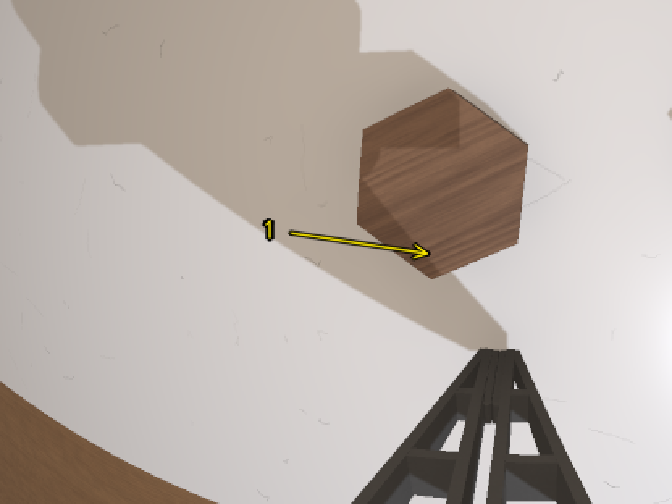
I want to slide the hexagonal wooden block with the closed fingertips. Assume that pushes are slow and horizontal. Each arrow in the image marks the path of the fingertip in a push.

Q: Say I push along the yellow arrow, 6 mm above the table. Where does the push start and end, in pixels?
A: From [290, 232] to [427, 253]

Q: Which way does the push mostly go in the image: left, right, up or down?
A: right

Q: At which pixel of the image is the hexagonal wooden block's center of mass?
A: [444, 182]

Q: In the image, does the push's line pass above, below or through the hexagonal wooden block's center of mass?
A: Below it

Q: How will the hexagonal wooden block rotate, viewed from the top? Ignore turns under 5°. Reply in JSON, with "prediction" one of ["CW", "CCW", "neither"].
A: {"prediction": "CCW"}
